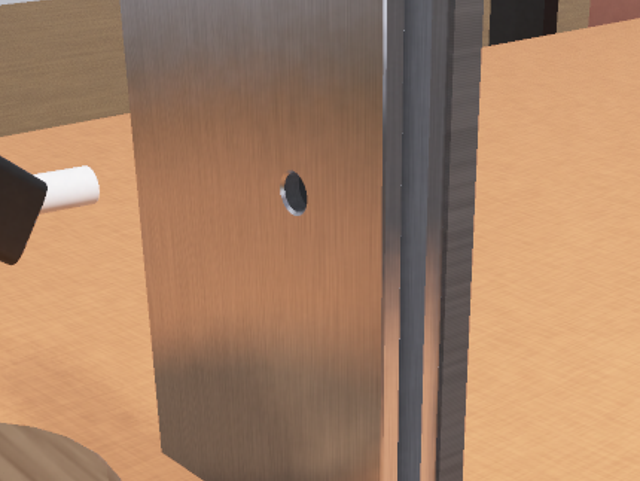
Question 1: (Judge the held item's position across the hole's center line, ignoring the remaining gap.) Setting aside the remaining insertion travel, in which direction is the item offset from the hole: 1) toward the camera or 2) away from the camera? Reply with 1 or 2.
1

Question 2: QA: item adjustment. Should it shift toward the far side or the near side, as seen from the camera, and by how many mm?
Far side, 8 mm

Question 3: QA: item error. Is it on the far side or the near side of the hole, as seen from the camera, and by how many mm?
Near side, 8 mm

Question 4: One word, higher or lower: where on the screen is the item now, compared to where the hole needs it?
higher

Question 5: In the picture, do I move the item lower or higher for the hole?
Move it lower in the picture.

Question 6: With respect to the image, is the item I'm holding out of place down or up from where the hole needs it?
up
